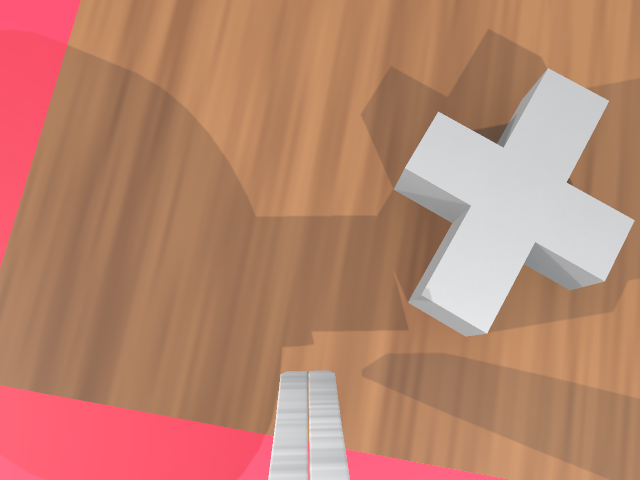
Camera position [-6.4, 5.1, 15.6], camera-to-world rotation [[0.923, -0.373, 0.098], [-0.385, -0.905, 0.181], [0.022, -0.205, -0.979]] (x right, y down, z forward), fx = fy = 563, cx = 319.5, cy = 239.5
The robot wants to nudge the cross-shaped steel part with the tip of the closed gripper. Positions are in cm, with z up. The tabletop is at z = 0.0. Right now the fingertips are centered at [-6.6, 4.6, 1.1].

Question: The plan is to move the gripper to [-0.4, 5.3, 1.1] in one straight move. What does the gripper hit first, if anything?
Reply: The cross-shaped steel part

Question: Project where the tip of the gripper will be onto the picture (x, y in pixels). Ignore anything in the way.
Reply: [515, 260]

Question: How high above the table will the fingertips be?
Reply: 1.1 cm
